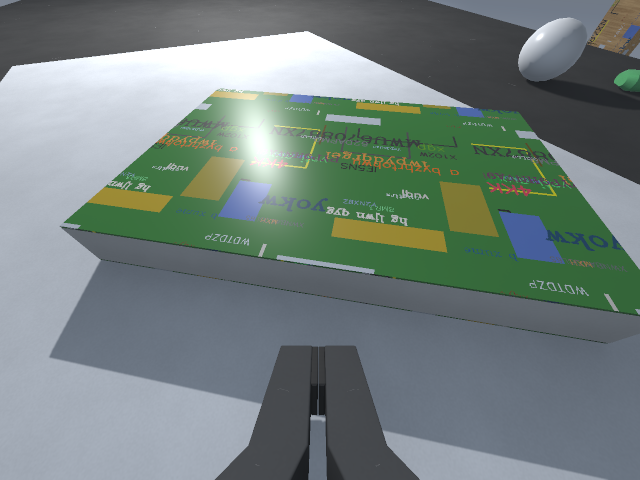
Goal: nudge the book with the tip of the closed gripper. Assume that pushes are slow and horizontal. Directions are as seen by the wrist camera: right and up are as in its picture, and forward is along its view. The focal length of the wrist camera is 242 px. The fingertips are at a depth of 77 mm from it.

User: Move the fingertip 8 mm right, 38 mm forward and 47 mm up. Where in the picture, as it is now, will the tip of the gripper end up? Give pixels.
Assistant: (335, 221)

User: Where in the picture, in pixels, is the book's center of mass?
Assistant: (346, 172)

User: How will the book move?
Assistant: It slides along with almost no turn.

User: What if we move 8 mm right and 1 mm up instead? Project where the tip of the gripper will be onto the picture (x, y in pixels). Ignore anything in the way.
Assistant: (343, 357)
